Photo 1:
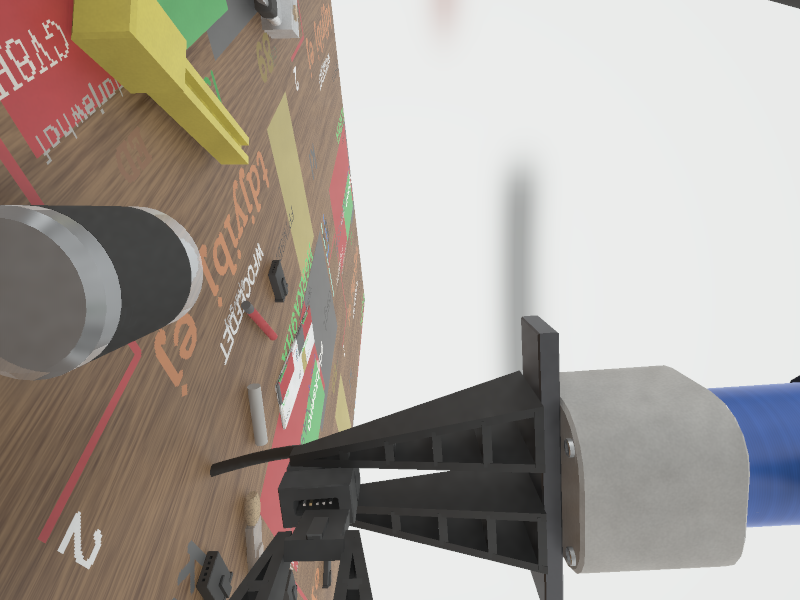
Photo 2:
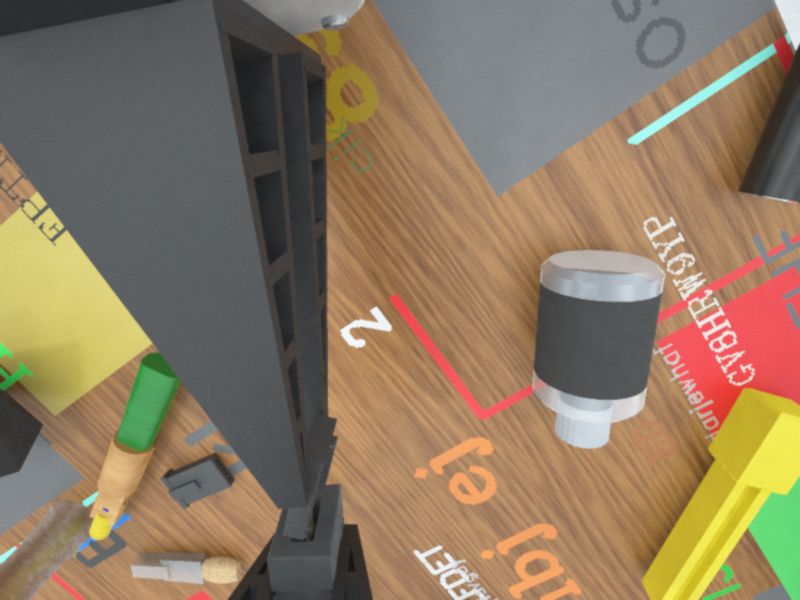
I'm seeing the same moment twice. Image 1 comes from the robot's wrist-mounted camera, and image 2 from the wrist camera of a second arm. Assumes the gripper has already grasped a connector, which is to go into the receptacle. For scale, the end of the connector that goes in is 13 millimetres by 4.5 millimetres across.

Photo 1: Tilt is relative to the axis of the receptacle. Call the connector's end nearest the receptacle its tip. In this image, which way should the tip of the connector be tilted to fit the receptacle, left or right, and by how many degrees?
Left, 4 degrees
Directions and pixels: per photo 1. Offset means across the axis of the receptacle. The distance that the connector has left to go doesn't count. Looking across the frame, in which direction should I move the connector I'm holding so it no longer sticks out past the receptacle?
To the left.
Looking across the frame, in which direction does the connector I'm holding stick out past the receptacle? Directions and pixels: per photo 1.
To the right.
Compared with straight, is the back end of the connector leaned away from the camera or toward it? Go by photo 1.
Toward the camera
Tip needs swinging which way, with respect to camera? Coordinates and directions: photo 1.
Toward the camera.
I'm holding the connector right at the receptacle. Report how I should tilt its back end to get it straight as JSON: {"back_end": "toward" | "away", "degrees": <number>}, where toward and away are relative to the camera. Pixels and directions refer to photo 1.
{"back_end": "away", "degrees": 16}
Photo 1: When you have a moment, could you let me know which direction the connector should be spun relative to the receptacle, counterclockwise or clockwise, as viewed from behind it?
Counterclockwise
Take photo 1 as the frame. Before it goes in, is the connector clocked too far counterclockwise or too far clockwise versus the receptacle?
clockwise
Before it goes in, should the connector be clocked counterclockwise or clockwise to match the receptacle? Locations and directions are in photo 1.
counterclockwise
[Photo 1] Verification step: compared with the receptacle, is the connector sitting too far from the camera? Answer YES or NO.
NO
